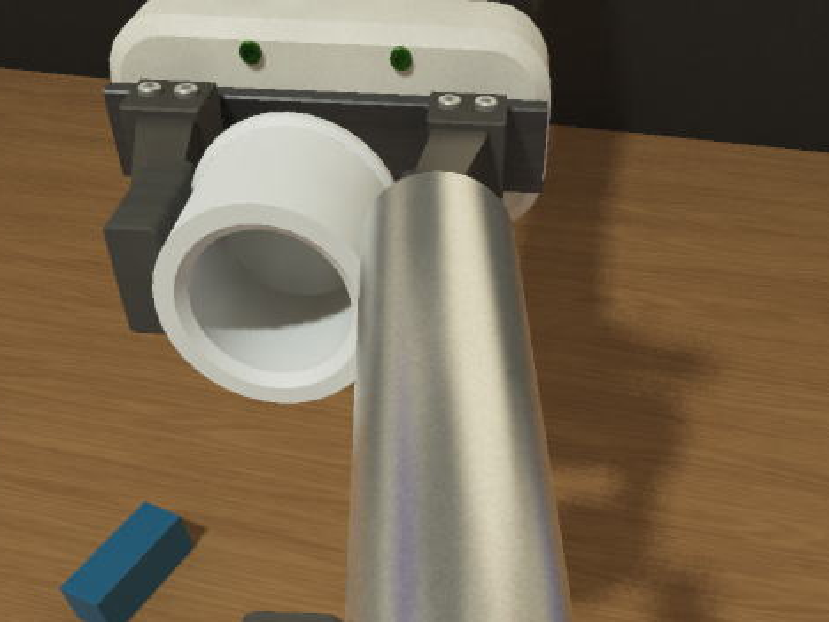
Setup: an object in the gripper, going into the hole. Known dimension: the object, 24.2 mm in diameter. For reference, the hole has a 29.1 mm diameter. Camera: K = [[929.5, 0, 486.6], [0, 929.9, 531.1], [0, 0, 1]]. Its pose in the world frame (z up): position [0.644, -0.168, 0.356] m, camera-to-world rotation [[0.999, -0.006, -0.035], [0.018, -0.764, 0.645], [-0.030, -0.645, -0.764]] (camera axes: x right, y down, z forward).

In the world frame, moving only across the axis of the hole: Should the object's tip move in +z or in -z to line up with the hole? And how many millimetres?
-z, 16 mm
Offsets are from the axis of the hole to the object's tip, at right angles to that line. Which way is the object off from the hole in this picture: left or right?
right
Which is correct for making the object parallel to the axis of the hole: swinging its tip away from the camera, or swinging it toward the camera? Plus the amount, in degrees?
away, 3°
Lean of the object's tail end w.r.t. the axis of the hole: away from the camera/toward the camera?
away
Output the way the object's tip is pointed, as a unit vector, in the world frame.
[-0.08, 1.00, 0.00]
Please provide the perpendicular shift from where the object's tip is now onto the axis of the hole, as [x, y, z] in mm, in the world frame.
[-31.6, -1.5, -16.4]
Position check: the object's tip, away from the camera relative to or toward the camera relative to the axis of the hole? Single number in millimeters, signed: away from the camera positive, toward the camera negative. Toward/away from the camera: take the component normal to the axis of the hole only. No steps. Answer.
-26
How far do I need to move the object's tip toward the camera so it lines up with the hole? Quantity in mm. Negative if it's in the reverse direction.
-26
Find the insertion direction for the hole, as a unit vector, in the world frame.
[0.00, 1.00, -0.09]
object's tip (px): [438, 243]
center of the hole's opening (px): [268, 311]
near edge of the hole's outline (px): [282, 239]
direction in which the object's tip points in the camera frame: [-0.07, -0.76, 0.65]
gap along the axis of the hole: 8 mm
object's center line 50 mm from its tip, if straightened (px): [413, 446]
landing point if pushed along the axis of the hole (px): [440, 220]
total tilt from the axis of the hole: 7°
